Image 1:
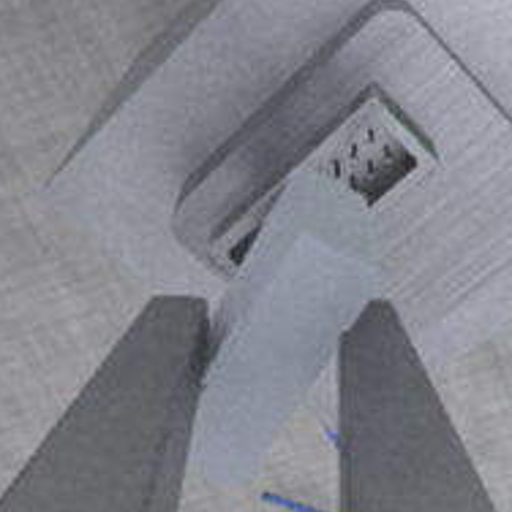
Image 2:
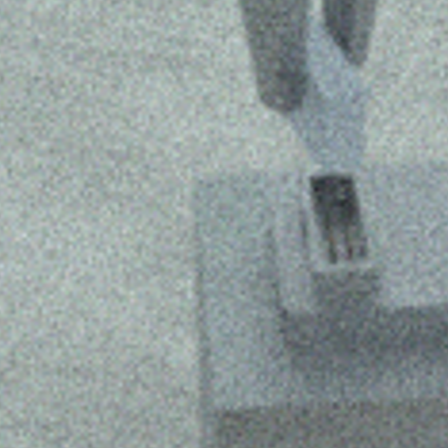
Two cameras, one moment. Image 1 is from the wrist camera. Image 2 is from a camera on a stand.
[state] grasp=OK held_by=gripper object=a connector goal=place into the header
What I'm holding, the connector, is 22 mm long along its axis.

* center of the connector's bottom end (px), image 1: (273, 281)
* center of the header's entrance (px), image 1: (320, 210)
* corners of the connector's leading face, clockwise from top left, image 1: (299, 161), (369, 197), (250, 383), (186, 357)
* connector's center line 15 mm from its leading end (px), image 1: (270, 338)
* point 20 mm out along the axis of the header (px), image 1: (319, 261)
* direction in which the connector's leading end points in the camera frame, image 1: [-0.05, -0.52, 0.85]
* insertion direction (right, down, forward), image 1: [-0.03, -0.50, 0.87]
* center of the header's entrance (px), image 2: (338, 217)
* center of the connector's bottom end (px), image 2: (315, 129)
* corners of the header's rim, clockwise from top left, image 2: (308, 175), (353, 173), (369, 261), (322, 264)
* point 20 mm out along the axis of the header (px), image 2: (338, 153)
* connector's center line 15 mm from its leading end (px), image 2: (317, 79)
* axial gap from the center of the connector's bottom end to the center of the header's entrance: 30 mm
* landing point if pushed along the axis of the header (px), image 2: (315, 227)
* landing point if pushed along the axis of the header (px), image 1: (281, 198)

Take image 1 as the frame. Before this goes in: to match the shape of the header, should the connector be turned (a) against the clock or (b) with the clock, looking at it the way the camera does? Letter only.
b

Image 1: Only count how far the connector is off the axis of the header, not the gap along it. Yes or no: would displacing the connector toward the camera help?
No

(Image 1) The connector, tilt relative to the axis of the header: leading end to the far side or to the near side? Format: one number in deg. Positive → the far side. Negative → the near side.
-1

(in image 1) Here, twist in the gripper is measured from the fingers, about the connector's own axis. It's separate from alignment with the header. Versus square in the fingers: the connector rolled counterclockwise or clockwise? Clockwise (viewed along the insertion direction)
clockwise

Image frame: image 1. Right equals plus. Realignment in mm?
7 mm

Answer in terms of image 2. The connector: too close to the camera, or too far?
Too close

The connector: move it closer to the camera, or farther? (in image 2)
Farther

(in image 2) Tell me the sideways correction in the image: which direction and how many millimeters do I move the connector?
Right, 6 mm

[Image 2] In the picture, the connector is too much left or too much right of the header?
Too much left
